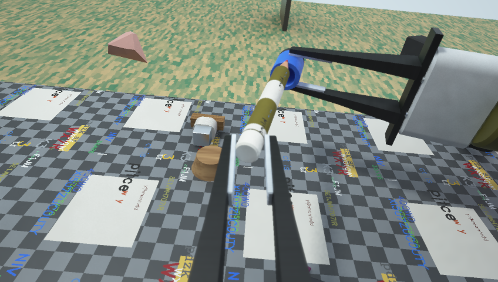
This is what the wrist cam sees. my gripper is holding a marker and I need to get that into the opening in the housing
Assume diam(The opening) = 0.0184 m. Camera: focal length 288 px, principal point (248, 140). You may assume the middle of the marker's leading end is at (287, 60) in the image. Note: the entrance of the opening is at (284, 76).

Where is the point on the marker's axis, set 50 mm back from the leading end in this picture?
(277, 83)
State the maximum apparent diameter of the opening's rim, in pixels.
20 px
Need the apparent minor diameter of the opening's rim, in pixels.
19 px
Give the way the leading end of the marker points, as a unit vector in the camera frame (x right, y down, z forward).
[0.26, -0.57, 0.78]
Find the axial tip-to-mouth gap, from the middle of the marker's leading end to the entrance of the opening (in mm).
0.2 mm
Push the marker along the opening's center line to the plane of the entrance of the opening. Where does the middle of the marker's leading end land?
(287, 60)
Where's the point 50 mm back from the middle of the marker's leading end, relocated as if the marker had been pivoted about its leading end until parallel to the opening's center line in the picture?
(277, 83)
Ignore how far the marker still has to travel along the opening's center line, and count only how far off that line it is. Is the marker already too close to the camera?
Yes
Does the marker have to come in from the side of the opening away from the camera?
No
